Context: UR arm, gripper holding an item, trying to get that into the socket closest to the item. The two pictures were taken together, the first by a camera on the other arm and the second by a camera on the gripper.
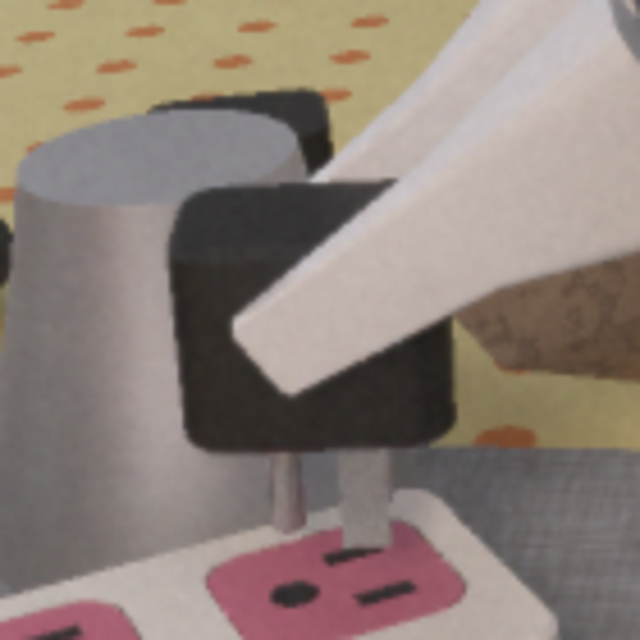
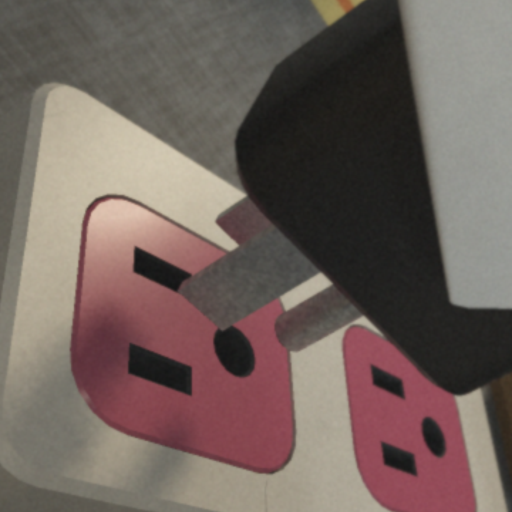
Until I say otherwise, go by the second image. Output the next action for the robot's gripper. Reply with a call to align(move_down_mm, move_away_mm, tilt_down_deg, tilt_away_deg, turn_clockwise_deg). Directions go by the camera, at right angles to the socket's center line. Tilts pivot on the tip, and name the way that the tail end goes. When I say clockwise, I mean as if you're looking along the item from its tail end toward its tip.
align(0.3, 0.4, 2, 1, -24)
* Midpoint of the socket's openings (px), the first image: [334, 582]
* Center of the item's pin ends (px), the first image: [331, 525]
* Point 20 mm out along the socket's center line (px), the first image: [319, 453]
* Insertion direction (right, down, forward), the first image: [0.08, 0.91, 0.40]
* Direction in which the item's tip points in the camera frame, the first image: [0.05, 0.92, 0.39]
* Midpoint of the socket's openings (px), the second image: [197, 334]
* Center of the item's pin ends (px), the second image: [250, 301]
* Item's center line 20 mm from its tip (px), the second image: [389, 218]
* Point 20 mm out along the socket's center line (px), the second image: [331, 260]
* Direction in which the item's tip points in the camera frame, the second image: [-0.81, 0.45, 0.37]
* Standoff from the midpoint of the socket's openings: 9 mm
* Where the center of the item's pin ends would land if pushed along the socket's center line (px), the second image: [194, 333]
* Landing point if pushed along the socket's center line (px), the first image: [337, 581]
